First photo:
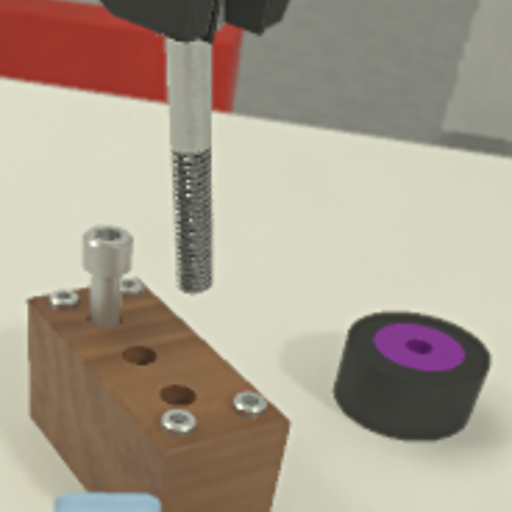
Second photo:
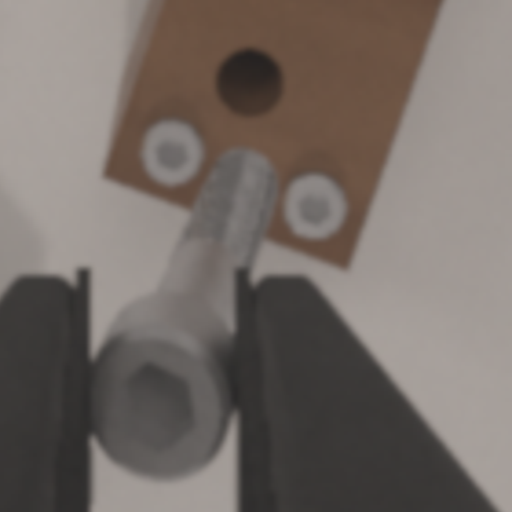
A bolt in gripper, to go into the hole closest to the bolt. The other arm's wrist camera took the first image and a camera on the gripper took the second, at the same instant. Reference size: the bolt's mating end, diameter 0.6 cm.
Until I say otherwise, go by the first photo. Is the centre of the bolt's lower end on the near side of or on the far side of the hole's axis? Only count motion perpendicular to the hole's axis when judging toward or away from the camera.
near side
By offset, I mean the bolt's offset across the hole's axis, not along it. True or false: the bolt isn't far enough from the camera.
True
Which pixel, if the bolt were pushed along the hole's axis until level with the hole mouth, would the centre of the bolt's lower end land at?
[180, 399]
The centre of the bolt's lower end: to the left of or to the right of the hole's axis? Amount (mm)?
0.6 mm right
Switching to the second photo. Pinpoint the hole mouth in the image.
[249, 82]
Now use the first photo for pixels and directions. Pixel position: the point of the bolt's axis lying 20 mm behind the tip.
[191, 153]
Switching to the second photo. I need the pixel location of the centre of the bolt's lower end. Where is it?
[244, 183]
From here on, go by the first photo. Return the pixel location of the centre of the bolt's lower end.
[194, 285]
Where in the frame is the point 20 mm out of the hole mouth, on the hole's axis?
[190, 287]
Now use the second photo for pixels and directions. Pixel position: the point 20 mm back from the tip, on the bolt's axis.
[208, 273]
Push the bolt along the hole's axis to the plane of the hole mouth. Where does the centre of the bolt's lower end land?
[244, 94]
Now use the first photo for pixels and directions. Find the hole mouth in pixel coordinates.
[178, 395]
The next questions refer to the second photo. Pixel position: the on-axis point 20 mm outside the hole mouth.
[250, 165]
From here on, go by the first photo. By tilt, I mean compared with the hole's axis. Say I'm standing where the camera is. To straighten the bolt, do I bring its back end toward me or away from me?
Away
